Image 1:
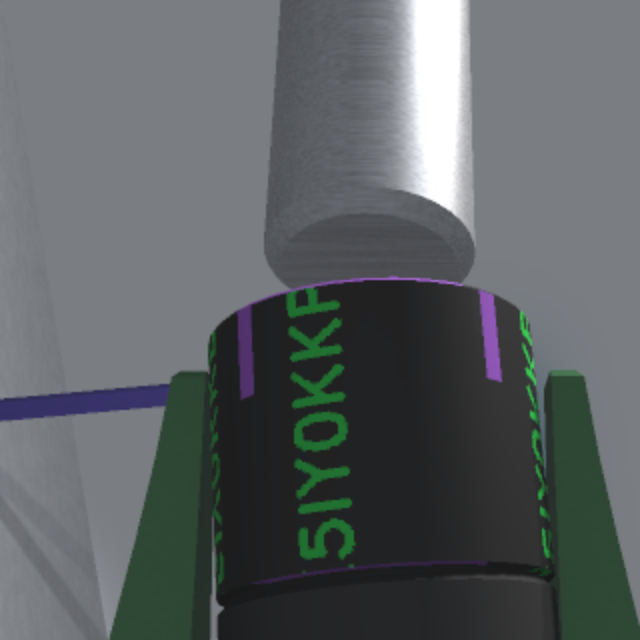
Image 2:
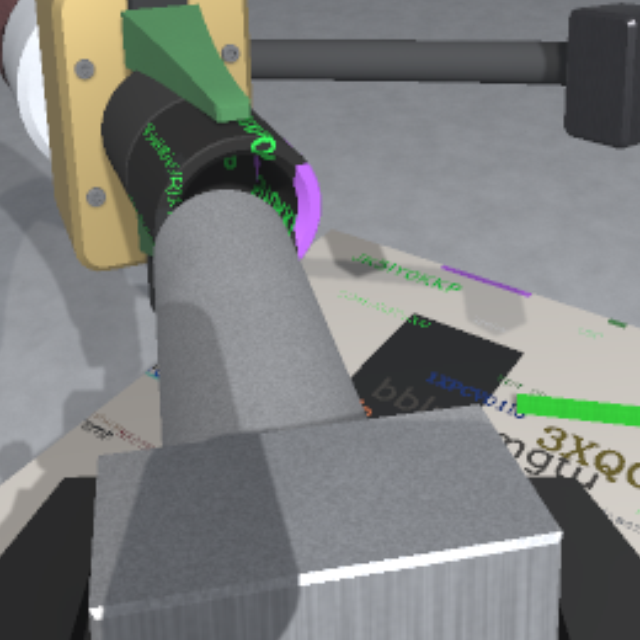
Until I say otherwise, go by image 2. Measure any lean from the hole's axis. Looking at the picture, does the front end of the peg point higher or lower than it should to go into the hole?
lower
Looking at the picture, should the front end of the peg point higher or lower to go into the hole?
higher
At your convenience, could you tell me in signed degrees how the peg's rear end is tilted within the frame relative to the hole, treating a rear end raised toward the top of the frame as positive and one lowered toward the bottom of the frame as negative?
+4°
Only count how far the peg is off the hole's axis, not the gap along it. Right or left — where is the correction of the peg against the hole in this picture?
Right
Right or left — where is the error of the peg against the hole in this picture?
Left
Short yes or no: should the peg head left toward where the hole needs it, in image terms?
No
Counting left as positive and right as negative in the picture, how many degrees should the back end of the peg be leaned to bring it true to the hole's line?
-11°
